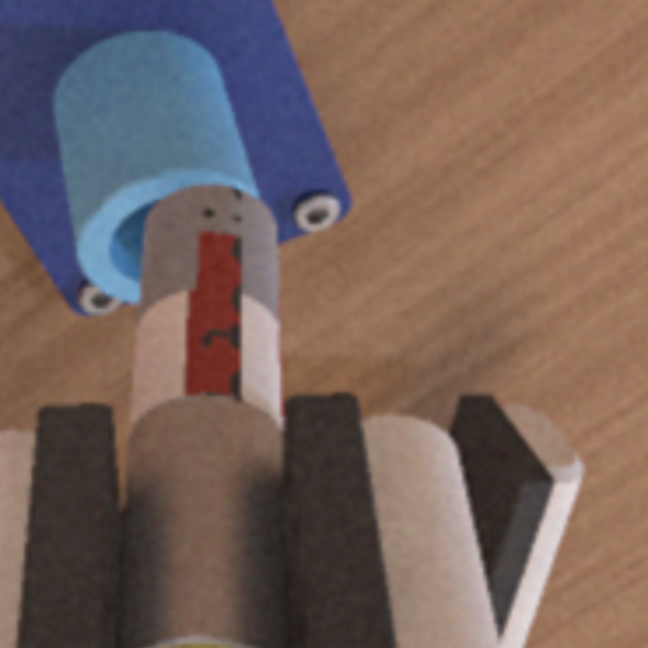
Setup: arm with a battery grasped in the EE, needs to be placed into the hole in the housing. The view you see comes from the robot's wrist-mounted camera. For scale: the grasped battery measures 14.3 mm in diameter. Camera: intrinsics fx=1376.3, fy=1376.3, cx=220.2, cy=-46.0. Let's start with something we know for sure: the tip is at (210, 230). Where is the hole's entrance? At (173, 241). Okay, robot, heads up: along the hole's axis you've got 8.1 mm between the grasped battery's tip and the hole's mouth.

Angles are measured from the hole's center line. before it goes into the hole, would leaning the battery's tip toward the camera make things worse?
no
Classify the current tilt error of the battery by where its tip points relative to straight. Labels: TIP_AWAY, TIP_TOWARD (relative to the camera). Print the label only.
TIP_AWAY
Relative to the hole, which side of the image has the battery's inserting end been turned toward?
Right
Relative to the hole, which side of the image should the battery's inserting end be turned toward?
Left
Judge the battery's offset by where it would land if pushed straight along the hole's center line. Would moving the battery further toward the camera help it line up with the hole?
No
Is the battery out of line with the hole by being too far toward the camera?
Yes
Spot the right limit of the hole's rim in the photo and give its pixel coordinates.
(235, 225)
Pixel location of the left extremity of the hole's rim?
(110, 258)
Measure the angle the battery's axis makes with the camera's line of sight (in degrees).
45
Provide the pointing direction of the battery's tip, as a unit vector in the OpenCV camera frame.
[0.01, -0.55, 0.83]
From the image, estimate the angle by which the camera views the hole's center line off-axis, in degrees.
48
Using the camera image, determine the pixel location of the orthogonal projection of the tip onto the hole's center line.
(185, 295)
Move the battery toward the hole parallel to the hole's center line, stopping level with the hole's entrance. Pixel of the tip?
(196, 177)
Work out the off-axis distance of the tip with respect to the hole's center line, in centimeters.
1.03
